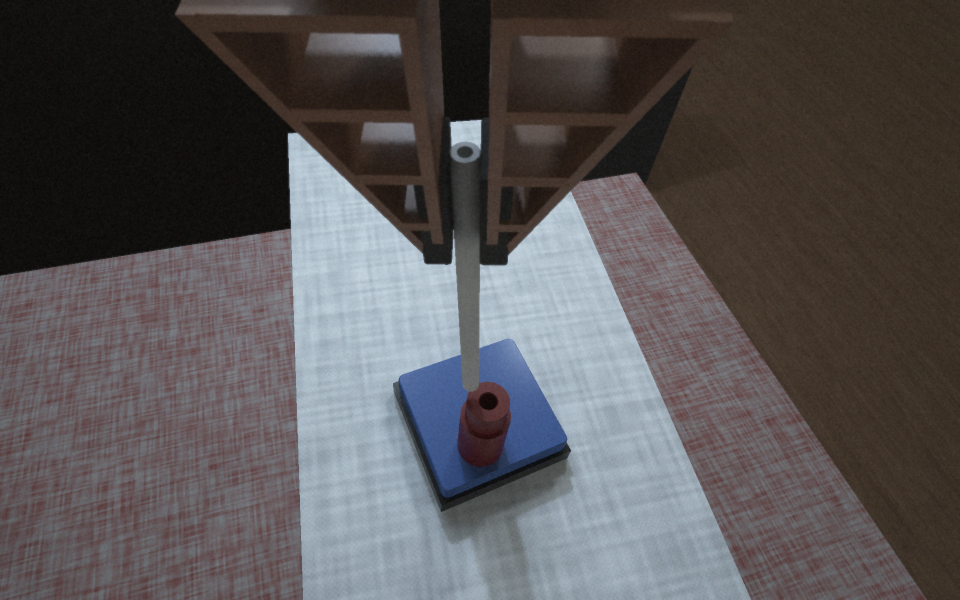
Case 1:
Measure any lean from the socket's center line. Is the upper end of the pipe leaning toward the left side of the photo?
Yes

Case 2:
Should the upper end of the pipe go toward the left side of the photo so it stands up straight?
No

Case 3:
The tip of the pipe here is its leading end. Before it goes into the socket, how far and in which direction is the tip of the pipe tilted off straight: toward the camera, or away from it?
6.0° away from the camera

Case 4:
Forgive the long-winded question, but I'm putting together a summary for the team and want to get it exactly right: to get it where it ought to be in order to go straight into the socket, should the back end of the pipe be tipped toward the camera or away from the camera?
Away

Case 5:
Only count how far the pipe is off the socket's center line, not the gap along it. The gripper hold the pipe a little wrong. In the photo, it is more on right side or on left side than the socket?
Left side

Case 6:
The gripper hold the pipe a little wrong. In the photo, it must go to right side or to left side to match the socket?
Right side

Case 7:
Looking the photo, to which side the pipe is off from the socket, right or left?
Left

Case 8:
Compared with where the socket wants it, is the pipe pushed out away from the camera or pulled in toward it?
Pushed out

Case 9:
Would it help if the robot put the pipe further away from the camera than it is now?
No
